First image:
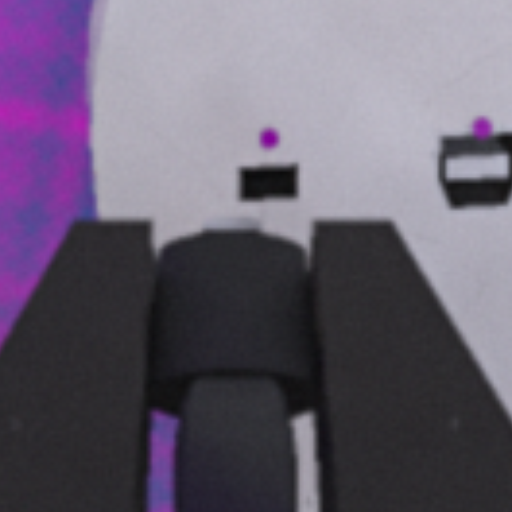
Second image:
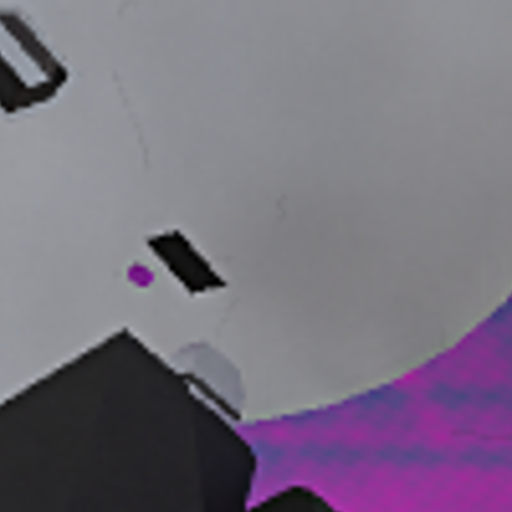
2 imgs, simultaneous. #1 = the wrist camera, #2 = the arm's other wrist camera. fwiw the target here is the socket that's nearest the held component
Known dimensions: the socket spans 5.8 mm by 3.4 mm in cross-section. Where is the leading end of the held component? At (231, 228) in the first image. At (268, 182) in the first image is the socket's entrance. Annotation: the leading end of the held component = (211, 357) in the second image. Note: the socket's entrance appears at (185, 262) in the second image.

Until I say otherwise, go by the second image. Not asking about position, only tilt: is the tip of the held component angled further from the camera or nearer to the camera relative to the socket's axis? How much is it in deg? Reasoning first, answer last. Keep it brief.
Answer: If it were straight, the held component would be seen about 57° from end-on
It's seen about 61° from end-on
Its rear end leans 61 - 57 = 4° further from the camera, so its tip points nearer to the camera
Answer: 4 degrees nearer
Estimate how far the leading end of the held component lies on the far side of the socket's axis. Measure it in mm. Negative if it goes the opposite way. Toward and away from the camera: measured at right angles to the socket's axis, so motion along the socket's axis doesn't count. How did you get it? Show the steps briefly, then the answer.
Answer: The second image: tip at (211, 357), socket at (185, 262)
The first image: tip at (231, 228), socket at (268, 182)
Let g be the gap along the axis, d the offset away from the second image's camera, and s the offset to the right in the second image
s ≈ 4.6 mm
In the second image it looks 5.2 mm out along the axis: 0.81 g + 0.58 d - 0.01 s = 5.2
In the first image it looks 2.6 mm out along the axis: 0.45 g - 0.86 d + 0.25 s = 2.6
Solving: g = 5.6 mm, d = 1.2 mm
Answer: +1.2
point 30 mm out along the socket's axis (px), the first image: (334, 354)
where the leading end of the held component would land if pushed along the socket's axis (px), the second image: (237, 298)
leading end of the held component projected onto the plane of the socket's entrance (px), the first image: (223, 202)
